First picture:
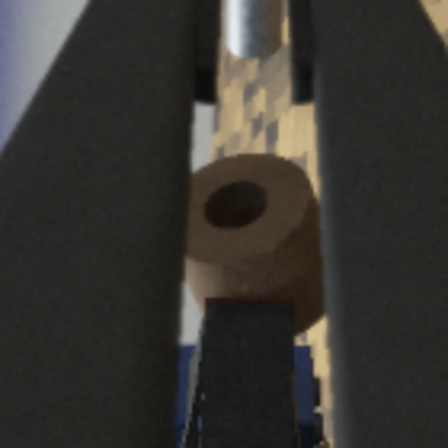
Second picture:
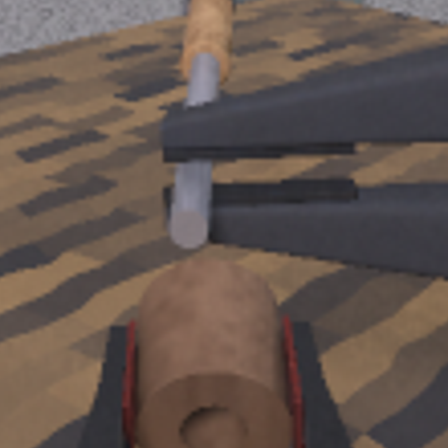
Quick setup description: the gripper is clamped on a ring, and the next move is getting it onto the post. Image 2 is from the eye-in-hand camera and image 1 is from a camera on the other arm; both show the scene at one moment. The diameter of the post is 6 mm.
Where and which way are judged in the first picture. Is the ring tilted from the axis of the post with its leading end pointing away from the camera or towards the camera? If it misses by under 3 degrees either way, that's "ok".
away
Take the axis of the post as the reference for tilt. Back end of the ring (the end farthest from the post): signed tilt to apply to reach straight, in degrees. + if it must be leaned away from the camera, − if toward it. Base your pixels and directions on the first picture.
4°
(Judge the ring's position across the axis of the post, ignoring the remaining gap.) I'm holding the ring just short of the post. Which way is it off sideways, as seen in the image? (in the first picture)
Left.
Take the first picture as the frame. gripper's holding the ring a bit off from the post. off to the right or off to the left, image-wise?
to the left
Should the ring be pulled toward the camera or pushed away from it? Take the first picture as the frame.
pushed
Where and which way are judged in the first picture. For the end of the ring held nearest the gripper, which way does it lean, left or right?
right
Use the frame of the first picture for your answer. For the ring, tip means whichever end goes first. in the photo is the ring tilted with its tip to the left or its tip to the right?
left
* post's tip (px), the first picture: [254, 40]
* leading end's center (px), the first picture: [235, 204]
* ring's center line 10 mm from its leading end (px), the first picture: [258, 258]
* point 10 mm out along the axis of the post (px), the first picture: [254, 105]
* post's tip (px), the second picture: [188, 229]
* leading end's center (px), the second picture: [208, 312]
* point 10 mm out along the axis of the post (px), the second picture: [184, 268]
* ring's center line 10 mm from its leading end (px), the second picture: [211, 384]
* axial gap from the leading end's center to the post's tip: 22.8 mm
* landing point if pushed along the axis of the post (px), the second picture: [214, 215]
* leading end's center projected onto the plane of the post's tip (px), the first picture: [233, 65]
